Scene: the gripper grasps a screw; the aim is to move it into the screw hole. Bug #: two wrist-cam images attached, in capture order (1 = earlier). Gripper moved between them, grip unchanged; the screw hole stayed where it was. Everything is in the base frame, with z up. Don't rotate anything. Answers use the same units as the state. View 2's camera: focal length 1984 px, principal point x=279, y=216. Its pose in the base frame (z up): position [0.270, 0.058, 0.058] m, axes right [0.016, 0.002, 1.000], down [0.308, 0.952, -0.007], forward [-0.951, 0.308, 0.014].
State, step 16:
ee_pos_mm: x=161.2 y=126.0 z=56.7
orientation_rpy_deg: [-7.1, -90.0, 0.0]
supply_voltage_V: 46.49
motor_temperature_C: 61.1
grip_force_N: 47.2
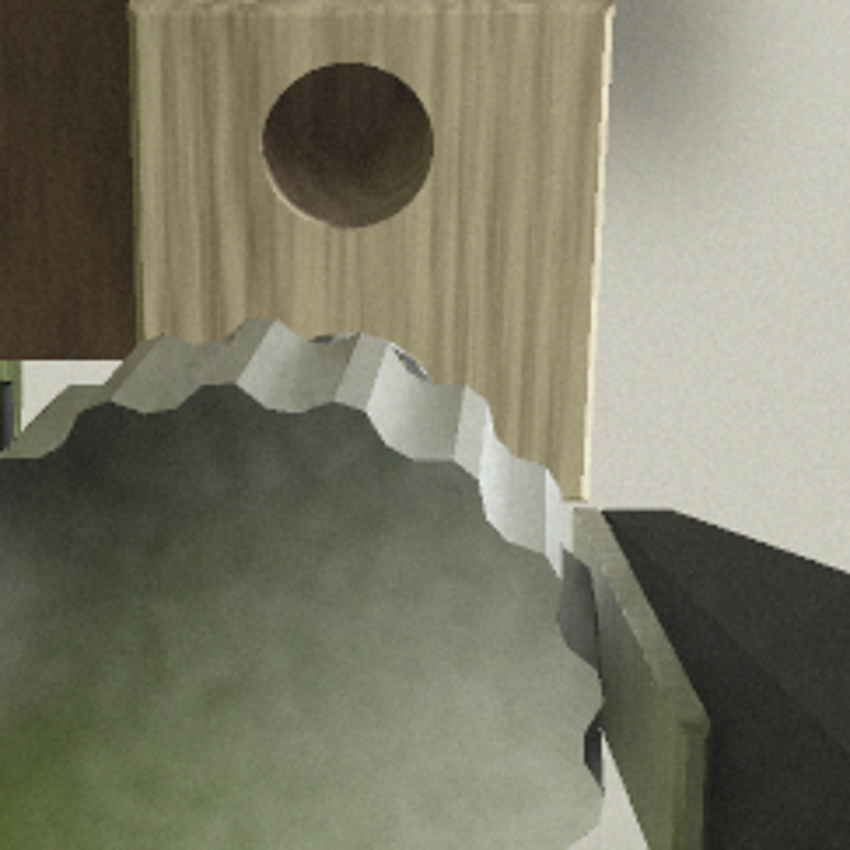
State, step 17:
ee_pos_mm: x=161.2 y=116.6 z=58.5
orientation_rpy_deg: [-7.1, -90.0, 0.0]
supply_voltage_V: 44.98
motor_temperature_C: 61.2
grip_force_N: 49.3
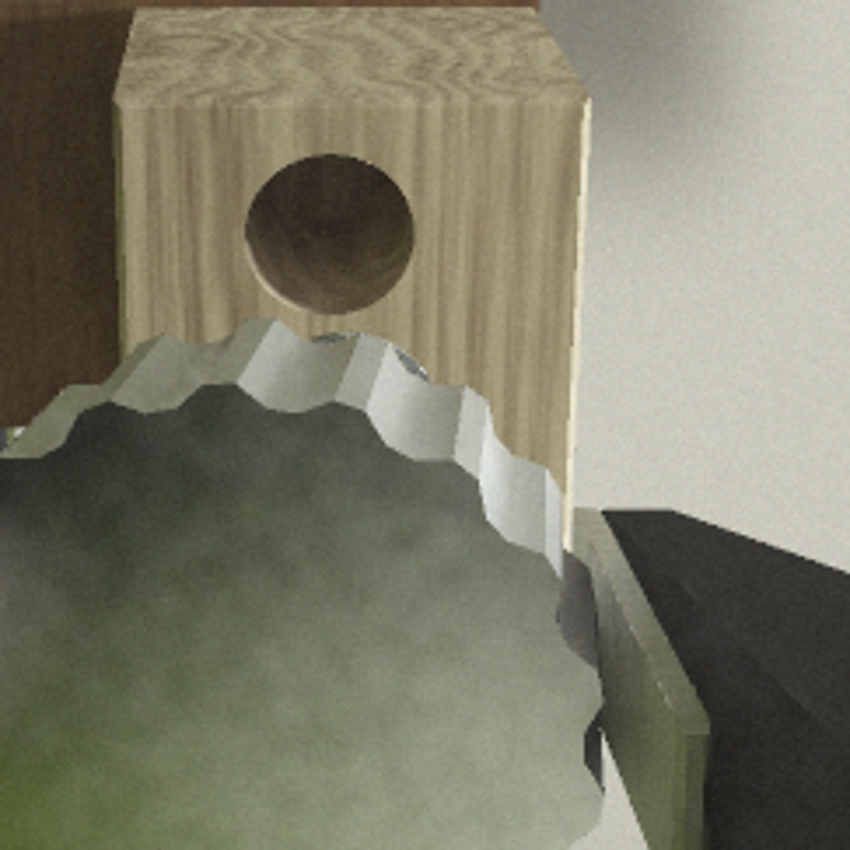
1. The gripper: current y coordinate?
116.6 mm

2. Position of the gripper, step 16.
x=161.2 y=126.0 z=56.7

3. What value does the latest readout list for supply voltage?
44.98 V

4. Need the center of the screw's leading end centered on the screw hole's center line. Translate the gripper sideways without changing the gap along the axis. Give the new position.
x=161.2 y=114.5 z=58.4

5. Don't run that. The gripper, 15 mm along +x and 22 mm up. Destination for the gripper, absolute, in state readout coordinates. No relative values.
x=176.2 y=116.6 z=80.5
